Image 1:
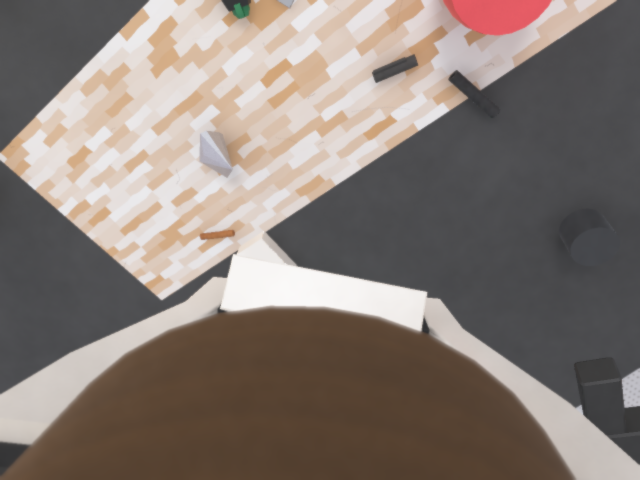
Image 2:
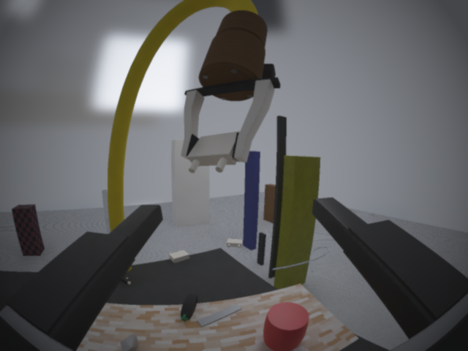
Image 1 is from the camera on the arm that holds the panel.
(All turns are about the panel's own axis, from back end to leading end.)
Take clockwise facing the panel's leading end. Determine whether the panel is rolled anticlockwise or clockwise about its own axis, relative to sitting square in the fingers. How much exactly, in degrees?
anticlockwise, 6°
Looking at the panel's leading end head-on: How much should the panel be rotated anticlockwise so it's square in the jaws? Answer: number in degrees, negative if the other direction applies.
-6
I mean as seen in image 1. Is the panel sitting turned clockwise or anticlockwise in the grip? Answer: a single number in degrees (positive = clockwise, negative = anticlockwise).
6
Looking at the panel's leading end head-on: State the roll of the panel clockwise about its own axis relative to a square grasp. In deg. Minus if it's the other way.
-6
